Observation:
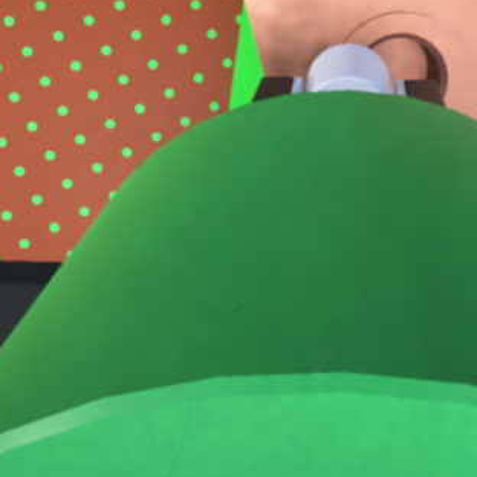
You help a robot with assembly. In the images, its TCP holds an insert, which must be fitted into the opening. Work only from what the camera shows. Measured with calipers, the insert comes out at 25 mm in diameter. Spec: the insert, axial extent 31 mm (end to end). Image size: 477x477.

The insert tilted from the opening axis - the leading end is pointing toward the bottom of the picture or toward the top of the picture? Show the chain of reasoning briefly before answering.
Leading end at (348, 83)
10 mm back along its center line: (348, 95)
If it were straight, that would be at (353, 91)
The difference has a component of 3.5 px toward the bottom of the picture
At about 3.39 px/mm, that's 3.5 / 3.39 = 1.0 mm
Its back end leans asin(1.0 / 10) = 6° that way, so its leading end points toward the top of the picture
=> Up
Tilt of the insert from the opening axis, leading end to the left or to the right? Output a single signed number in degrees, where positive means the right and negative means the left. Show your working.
Leading end at (348, 83)
10 mm back along its center line: (348, 95)
If it were straight, that would be at (353, 91)
The difference has a component of 4.9 px to the left
At about 3.46 px/mm, that's 4.9 / 3.46 = 1.4 mm
Its back end leans asin(1.4 / 10) = 8° that way, so its leading end points to the right
=> 8
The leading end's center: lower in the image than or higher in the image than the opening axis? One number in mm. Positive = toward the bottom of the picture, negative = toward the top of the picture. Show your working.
Leading end at (348, 83), opening at (399, 82)
Gap along the axis ≈ 3.4 mm
Pushed straight in, it lands at (347, 81)
Its miss has a component of 2.7 px toward the top of the picture
Scale that way ≈ 3.15 px/mm
Offset = 2.7 / 3.15 = 0.9 mm
=> -0.9
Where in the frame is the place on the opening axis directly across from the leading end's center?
(402, 84)
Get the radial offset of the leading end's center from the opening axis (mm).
16.6
